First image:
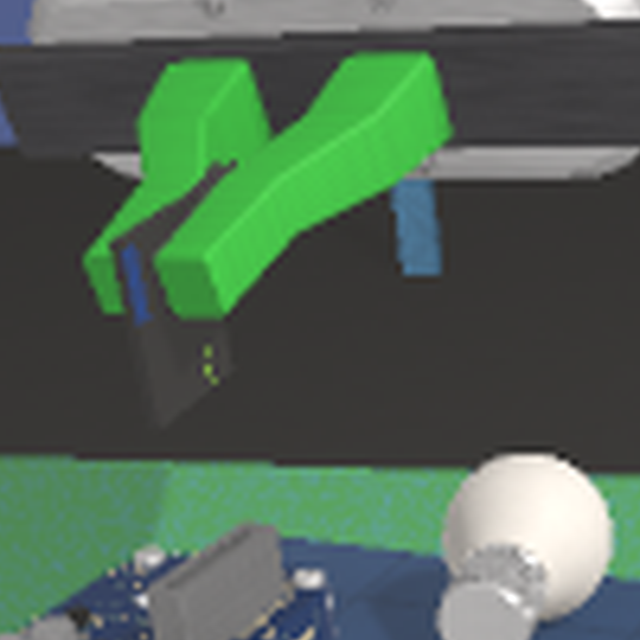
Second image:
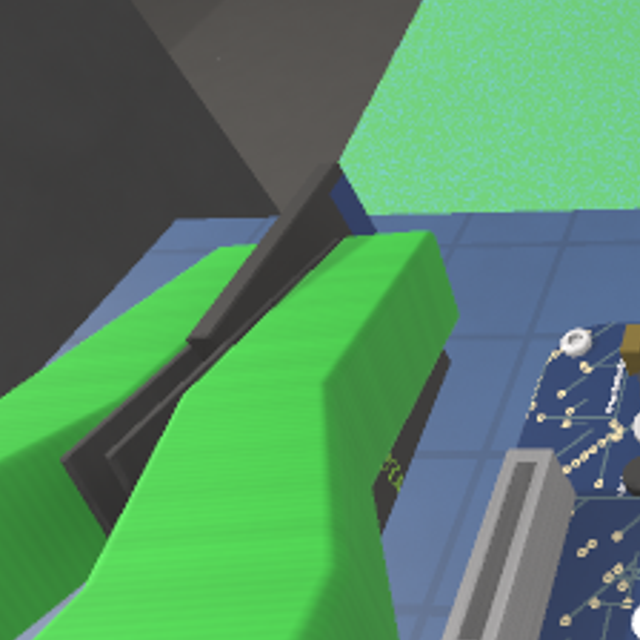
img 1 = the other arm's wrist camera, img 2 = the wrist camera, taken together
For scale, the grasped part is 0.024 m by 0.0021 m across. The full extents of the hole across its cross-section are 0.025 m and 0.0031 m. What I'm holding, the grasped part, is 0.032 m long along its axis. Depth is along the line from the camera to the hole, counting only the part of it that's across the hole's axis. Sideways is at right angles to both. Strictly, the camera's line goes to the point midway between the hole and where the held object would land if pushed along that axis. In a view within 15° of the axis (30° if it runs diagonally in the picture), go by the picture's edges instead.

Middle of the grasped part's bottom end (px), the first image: (192, 400)
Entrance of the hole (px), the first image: (212, 556)
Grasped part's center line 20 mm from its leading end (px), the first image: (169, 286)
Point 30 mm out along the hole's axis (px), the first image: (182, 392)
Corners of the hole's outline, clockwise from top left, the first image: (160, 586), (246, 526), (261, 528), (176, 589)
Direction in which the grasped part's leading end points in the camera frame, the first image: [0.09, 0.88, 0.46]
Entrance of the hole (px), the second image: (499, 543)
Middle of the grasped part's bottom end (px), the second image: (410, 444)
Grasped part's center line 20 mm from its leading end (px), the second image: (331, 327)
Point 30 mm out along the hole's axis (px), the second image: (414, 426)
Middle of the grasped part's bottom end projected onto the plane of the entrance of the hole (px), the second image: (492, 552)
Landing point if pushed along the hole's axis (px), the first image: (220, 554)

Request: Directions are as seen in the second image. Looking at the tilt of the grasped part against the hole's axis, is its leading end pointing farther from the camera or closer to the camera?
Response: Closer

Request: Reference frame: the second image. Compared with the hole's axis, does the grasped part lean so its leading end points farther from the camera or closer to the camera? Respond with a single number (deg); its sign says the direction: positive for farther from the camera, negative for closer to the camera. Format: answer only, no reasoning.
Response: -4

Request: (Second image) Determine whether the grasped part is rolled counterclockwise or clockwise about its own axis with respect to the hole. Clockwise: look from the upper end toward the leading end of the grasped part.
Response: Counterclockwise
